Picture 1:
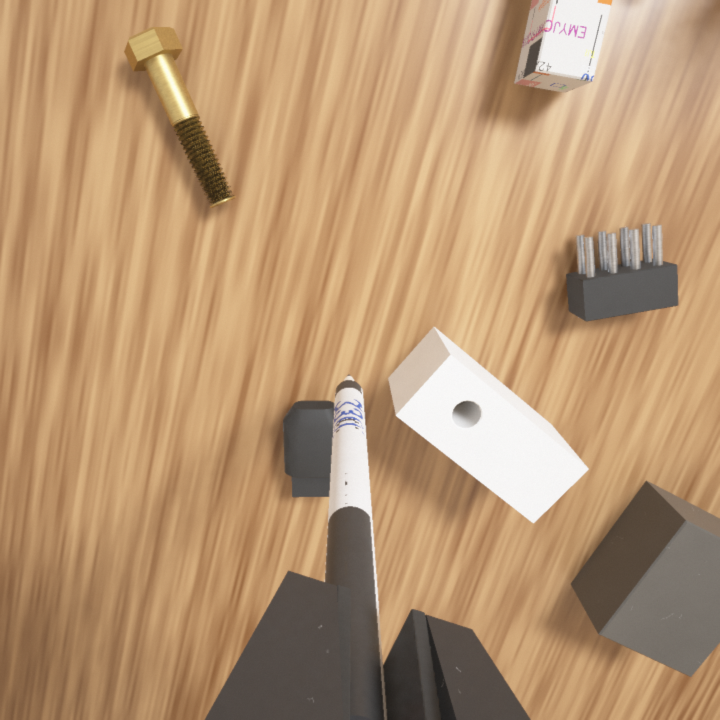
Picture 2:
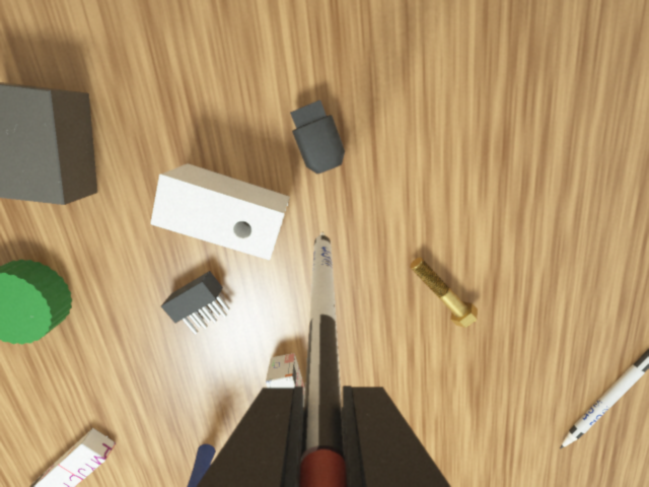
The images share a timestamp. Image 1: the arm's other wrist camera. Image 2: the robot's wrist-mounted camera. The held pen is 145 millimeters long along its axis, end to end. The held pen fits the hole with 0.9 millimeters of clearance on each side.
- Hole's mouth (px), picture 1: (466, 414)
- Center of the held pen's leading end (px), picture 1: (348, 375)
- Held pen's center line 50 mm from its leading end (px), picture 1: (349, 440)
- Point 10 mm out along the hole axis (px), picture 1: (472, 426)
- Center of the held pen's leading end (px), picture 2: (322, 232)
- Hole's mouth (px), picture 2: (242, 229)
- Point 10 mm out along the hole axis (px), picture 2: (238, 235)
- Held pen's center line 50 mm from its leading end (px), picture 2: (322, 272)
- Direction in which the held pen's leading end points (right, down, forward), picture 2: [-0.01, -0.34, 0.94]
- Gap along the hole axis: 4.2 mm
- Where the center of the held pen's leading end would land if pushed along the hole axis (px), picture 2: (322, 229)
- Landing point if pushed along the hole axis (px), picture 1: (348, 371)
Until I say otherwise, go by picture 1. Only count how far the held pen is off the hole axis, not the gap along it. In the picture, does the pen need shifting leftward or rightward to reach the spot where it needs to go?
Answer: It needs shifting rightward.
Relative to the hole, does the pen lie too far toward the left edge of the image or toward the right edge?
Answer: It lies too far toward the left edge.
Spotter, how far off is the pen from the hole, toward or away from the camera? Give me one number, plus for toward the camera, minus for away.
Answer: +25.7 mm
